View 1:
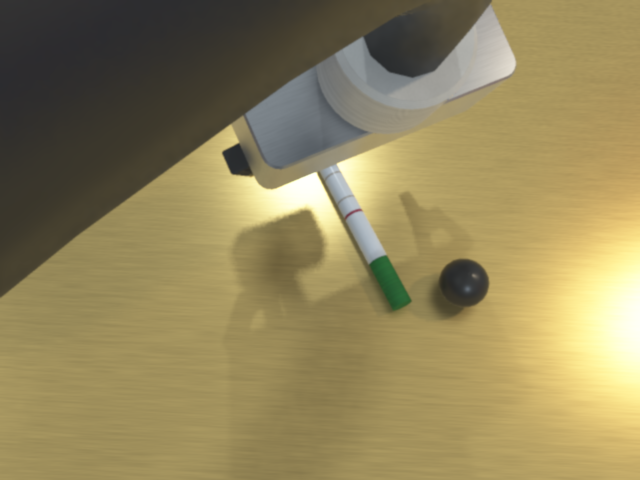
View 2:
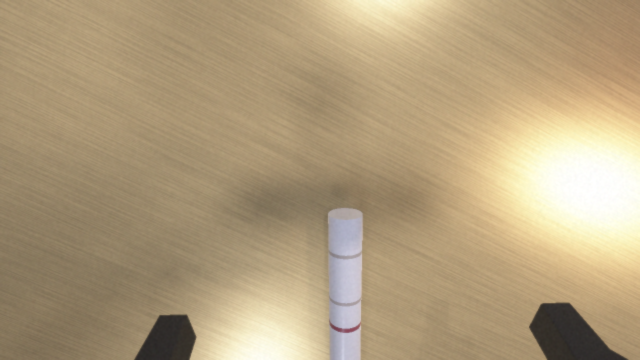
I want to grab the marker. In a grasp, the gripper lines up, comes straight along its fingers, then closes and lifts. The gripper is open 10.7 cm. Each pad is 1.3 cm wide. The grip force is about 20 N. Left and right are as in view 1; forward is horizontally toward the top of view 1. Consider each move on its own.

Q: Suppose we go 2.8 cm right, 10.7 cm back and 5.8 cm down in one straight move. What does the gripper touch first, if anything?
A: The ball

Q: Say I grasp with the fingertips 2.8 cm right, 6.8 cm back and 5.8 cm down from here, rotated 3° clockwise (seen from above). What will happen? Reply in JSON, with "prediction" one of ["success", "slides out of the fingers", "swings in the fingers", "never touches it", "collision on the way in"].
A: {"prediction": "success"}

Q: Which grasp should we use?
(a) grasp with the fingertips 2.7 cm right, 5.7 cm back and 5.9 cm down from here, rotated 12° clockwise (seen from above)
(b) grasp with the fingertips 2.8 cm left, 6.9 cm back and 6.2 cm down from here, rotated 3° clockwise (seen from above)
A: (a)

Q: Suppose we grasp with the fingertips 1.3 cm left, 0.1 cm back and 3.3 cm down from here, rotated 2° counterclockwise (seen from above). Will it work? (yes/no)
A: no

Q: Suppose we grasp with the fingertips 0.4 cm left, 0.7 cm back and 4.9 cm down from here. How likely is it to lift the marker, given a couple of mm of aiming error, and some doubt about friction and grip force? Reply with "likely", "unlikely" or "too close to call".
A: unlikely

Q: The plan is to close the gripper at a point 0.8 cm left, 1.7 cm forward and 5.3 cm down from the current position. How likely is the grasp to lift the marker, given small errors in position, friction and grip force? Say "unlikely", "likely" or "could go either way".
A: could go either way

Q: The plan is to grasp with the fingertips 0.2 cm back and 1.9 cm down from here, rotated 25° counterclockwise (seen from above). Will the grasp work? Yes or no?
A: No

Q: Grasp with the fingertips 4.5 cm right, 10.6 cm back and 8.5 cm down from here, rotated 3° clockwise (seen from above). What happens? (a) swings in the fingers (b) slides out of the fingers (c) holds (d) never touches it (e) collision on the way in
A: e

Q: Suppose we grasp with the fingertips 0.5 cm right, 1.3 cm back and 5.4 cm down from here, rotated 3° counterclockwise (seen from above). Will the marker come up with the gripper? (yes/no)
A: yes

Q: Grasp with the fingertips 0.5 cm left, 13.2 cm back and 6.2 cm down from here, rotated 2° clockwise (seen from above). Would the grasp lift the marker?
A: No
